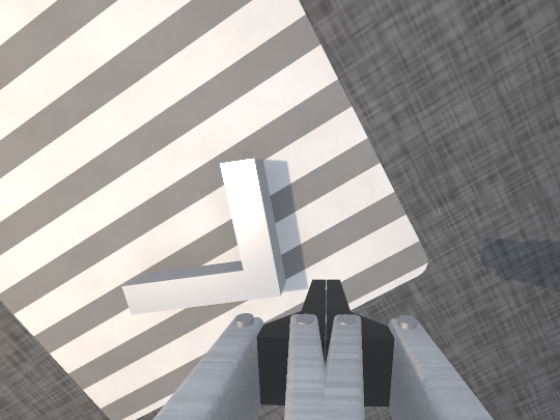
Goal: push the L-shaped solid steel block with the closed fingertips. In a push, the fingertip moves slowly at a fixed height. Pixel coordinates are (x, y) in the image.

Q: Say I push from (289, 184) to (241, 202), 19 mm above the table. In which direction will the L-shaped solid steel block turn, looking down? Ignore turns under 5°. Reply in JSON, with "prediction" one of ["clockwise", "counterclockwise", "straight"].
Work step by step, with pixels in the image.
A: In the image, it goes mostly left.
The center of mass is at (225, 257).
The push's line passes above the center of mass.
Pushing left, above the center of mass, turns it counterclockwise.
Answer: {"prediction": "counterclockwise"}
